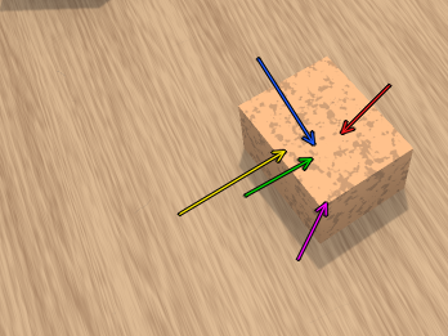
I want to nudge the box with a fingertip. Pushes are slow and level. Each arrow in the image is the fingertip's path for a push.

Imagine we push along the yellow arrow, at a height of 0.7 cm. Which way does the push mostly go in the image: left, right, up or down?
right

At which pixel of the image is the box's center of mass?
(323, 148)

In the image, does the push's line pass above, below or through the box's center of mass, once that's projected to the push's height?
Above it

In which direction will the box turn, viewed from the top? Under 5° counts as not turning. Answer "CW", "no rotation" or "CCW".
CW
